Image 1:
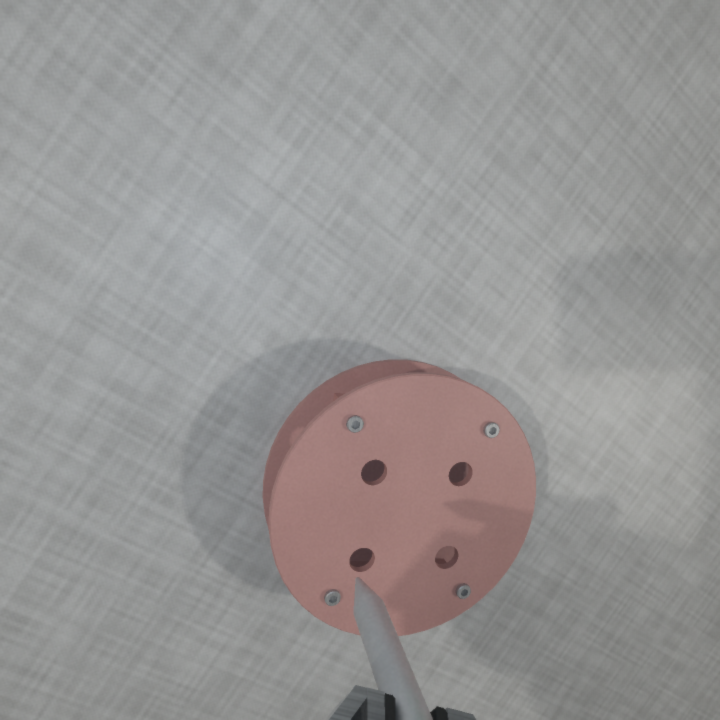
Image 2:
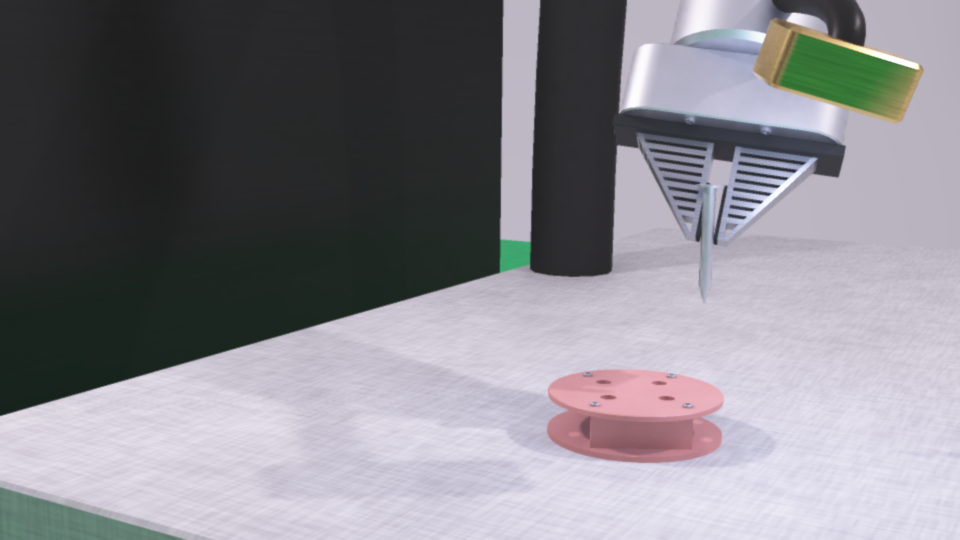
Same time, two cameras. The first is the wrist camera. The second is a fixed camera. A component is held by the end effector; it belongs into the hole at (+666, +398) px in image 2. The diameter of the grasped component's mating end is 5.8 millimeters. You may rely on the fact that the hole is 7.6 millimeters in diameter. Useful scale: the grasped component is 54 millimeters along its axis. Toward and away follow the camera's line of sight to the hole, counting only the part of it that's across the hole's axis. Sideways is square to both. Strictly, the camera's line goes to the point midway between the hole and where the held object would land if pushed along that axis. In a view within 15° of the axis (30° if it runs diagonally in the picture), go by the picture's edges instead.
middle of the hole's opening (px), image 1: (374, 472)
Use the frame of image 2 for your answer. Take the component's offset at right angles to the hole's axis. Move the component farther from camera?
No
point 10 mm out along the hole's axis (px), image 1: (385, 487)
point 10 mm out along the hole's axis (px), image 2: (667, 377)
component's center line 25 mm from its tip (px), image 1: (396, 683)
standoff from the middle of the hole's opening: 44 mm
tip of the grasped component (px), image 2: (704, 303)
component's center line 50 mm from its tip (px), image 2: (709, 193)
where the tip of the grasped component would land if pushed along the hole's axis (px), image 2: (700, 396)
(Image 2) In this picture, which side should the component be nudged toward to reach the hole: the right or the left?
It should be nudged toward the left.
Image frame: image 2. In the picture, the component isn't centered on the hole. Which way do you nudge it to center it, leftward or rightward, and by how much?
Leftward, 15 mm
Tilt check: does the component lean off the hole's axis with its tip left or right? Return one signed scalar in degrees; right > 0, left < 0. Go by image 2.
-0.4
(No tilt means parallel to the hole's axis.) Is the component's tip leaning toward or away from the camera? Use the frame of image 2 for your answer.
It's leaning toward the camera.
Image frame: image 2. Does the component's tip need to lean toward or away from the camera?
It needs to lean away from the camera.
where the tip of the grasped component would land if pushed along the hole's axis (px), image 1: (316, 485)
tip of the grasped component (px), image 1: (357, 578)
